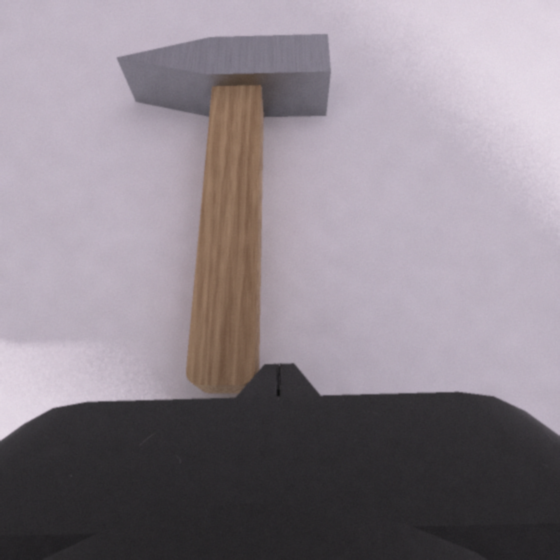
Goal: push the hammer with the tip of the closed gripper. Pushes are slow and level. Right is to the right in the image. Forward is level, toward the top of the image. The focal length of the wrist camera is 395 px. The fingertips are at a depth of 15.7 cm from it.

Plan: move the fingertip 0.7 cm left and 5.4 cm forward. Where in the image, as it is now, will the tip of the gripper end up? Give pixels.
[265, 263]

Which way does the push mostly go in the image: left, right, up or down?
up

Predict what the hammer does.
It slides along with almost no turn.

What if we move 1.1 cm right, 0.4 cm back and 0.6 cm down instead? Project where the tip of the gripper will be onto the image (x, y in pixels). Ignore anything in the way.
[307, 397]

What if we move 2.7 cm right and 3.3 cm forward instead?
[342, 305]
